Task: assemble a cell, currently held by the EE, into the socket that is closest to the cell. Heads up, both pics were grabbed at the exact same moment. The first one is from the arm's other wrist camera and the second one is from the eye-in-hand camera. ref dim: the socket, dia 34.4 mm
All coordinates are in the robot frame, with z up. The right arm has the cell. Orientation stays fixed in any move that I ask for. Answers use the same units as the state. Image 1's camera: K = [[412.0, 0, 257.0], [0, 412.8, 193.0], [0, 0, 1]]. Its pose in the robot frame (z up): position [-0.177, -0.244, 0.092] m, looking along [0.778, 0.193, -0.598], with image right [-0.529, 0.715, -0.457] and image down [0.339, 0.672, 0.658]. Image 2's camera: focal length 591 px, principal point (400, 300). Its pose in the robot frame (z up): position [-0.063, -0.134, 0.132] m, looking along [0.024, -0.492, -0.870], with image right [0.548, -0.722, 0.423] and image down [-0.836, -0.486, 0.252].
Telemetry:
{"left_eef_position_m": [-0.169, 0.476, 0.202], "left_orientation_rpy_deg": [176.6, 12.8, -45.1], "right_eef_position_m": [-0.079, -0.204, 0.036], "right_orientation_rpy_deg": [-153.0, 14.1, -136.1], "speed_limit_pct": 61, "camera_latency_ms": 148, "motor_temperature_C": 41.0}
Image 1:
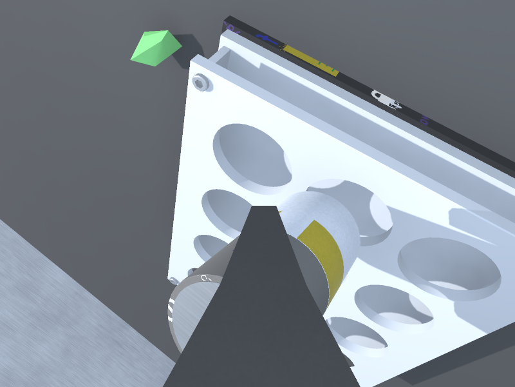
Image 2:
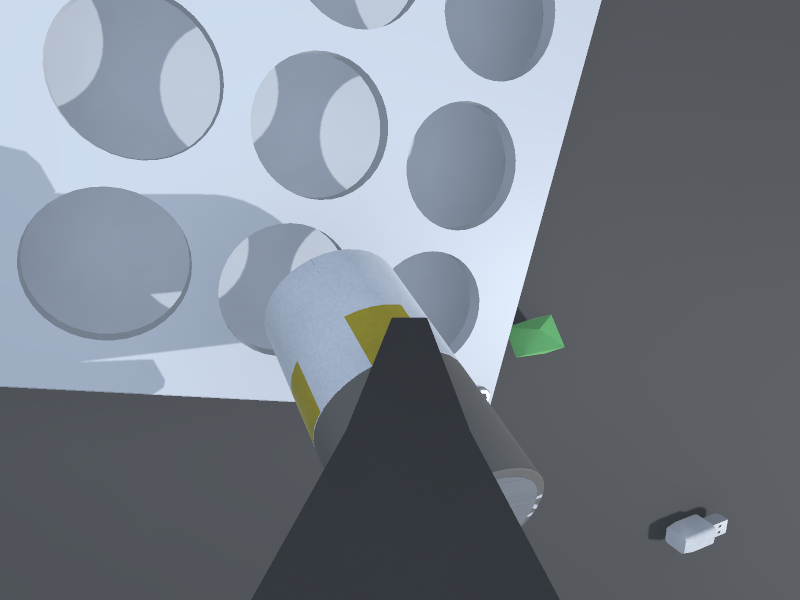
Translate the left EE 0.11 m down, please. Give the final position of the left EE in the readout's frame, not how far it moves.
[-0.169, 0.476, 0.092]

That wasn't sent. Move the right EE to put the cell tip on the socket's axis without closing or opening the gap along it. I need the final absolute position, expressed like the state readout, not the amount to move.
[-0.082, -0.198, 0.036]
